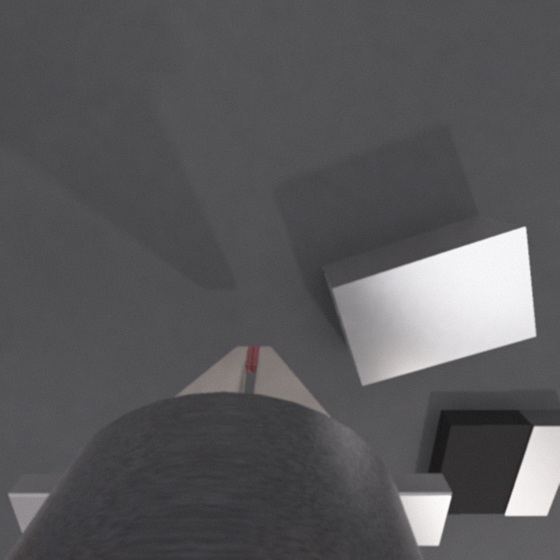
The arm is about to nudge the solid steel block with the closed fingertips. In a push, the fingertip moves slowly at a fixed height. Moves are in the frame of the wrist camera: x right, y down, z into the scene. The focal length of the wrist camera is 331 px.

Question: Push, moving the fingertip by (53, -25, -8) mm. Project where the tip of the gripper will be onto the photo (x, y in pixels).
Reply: (373, 297)

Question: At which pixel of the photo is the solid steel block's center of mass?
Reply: (421, 298)

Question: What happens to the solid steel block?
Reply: It slides, and turns clockwise by about 10° (seen from above).

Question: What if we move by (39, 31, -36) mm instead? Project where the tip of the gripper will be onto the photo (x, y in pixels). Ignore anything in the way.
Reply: (354, 457)
